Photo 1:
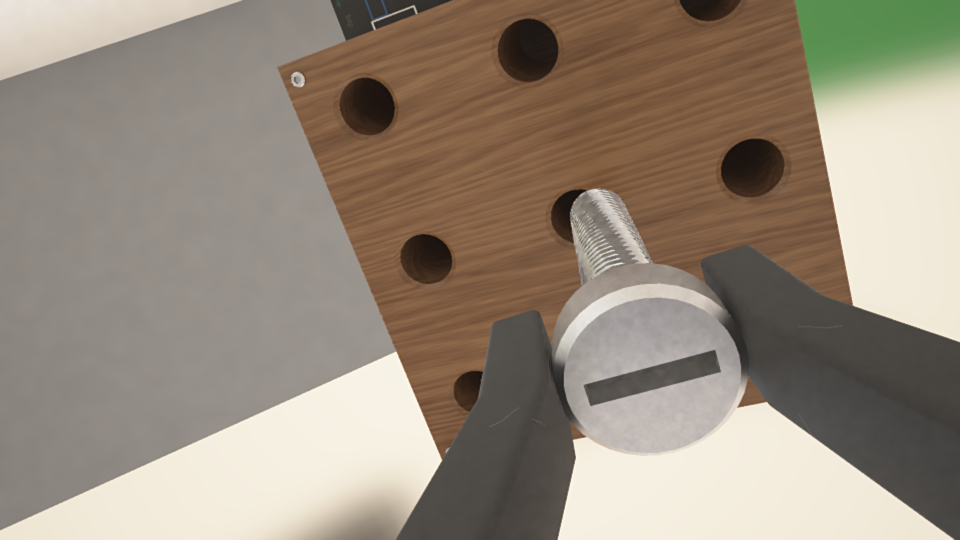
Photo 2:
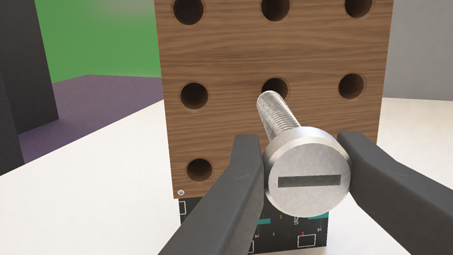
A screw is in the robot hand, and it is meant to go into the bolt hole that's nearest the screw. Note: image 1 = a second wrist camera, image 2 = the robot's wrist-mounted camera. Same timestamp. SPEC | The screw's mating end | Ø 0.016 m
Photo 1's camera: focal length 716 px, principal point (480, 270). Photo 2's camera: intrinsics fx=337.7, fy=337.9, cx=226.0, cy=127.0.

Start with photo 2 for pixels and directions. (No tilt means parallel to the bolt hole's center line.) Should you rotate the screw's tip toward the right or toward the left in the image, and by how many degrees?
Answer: Toward the left, 6°
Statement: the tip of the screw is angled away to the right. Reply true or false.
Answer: true
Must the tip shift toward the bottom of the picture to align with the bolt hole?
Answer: No
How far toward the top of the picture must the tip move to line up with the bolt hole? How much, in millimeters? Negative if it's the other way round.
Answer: 3.7
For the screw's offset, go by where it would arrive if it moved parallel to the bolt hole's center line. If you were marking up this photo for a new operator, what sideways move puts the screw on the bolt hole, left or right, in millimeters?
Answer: Right, 6.8 mm
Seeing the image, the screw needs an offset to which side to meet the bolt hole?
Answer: The right
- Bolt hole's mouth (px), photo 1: (579, 218)
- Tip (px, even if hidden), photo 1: (597, 214)
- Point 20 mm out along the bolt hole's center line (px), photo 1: (576, 239)
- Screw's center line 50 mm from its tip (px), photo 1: (617, 274)
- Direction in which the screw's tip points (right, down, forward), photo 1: [0.07, -0.34, 0.94]
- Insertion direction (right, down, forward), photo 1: [0.16, -0.37, 0.92]
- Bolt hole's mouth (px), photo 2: (275, 91)
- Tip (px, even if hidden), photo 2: (269, 102)
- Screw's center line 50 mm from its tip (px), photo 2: (284, 131)
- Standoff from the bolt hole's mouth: 13.0 mm
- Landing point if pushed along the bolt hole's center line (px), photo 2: (264, 97)
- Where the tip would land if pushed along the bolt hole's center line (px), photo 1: (597, 201)
